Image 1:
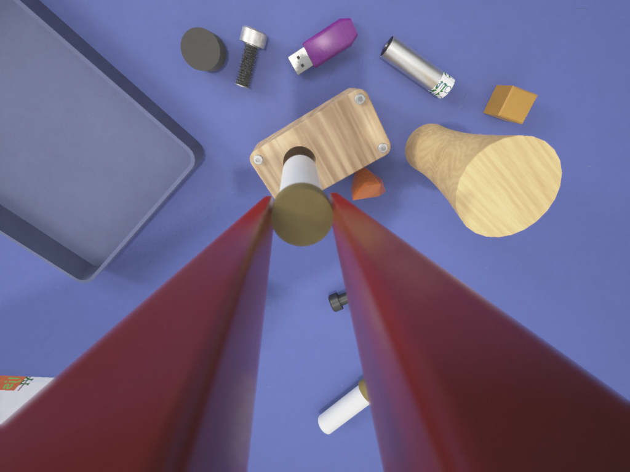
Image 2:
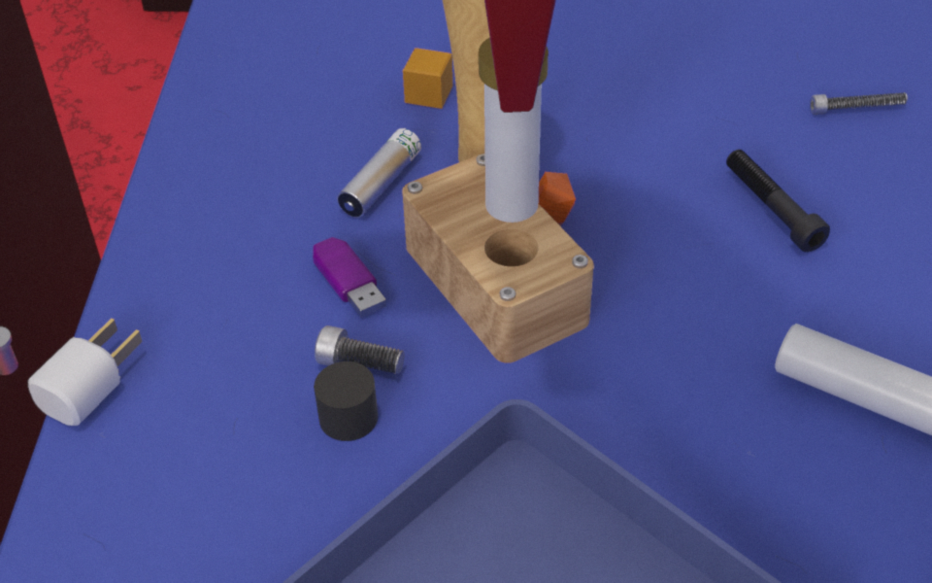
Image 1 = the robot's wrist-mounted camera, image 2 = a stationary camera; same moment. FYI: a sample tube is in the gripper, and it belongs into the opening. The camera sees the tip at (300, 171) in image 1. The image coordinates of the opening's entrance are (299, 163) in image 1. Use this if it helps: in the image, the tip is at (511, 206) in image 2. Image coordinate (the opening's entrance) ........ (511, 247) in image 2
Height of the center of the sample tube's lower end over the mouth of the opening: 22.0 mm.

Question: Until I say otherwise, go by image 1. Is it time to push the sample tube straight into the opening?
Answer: Yes. It's lined up and straight, so slide it straight in.
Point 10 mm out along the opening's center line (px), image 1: (299, 166)
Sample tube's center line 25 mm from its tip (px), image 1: (300, 184)
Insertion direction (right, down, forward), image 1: [-0.05, -0.42, 0.91]
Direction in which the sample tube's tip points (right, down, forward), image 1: [-0.05, -0.42, 0.91]
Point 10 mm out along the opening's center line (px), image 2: (511, 229)
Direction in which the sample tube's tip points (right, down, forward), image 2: [0.02, 0.70, 0.72]
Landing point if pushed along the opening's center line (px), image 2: (511, 247)
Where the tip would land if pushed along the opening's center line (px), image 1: (299, 163)
